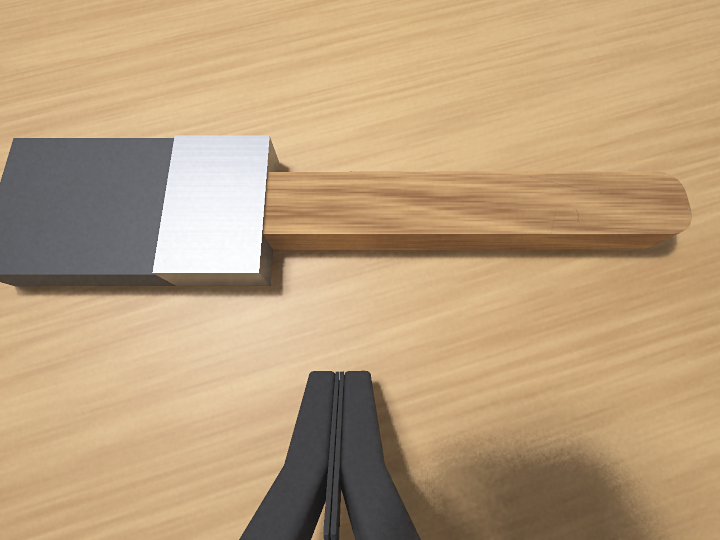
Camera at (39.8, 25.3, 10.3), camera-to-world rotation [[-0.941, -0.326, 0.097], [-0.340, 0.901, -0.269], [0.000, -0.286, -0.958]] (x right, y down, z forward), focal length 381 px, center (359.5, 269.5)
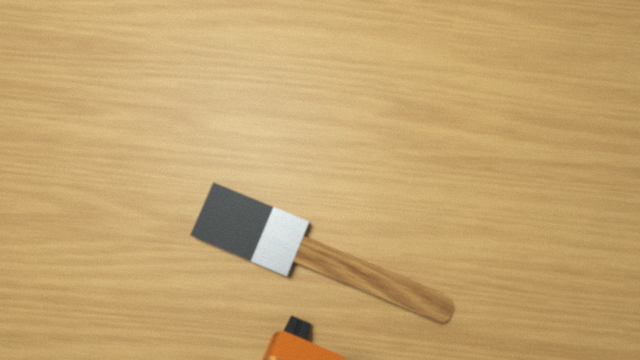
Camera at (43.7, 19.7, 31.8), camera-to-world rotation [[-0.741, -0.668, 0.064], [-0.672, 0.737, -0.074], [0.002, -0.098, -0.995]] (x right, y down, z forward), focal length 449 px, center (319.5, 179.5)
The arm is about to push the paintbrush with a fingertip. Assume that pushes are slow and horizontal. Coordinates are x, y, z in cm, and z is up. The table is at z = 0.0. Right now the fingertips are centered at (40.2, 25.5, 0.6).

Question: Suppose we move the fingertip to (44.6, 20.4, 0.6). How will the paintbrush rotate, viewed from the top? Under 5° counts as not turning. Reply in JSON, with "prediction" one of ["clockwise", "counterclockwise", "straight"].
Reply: {"prediction": "straight"}

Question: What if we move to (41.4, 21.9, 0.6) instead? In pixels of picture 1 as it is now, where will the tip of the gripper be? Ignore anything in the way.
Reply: (347, 240)
